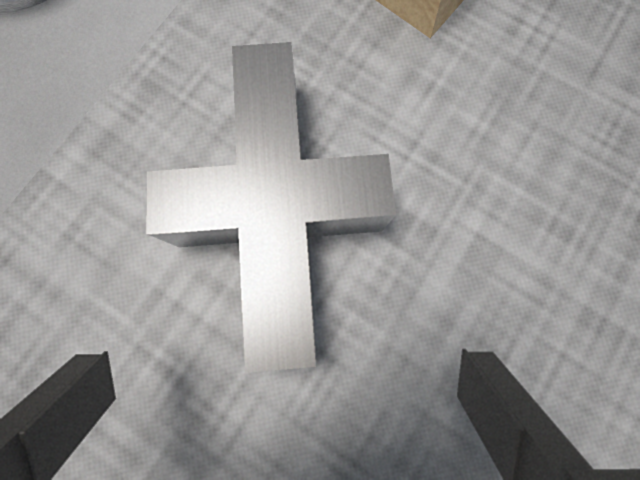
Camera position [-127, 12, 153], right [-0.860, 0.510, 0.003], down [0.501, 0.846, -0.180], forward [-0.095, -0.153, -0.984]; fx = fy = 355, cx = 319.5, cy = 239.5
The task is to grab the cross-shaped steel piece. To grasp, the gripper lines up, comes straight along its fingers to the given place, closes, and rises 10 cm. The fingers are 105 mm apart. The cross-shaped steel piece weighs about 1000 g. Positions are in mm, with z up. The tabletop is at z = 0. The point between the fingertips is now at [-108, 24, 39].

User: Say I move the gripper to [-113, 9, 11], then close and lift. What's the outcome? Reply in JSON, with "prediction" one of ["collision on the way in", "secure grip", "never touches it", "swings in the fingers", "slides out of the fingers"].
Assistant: {"prediction": "swings in the fingers"}

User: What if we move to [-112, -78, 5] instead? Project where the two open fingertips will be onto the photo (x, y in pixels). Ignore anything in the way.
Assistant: [69, 146] and [306, 145]

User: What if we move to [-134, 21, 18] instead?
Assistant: [207, 316] and [488, 314]

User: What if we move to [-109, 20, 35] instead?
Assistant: [118, 356] and [448, 354]

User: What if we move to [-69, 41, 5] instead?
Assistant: [90, 451] and [366, 449]
